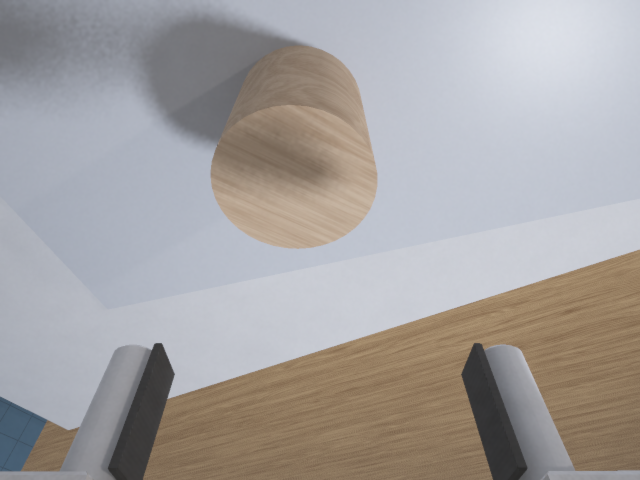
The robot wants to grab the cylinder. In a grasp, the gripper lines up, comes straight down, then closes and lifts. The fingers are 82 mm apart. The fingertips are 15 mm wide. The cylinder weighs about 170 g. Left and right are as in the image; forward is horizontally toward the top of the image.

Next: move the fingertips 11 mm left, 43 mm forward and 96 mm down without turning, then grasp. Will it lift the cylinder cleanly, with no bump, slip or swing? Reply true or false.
false

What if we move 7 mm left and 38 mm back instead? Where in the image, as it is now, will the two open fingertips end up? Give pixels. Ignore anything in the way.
(175, 423) and (419, 423)

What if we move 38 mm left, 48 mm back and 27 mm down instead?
(122, 369) and (326, 369)

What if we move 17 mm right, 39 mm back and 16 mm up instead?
(239, 477) and (506, 477)
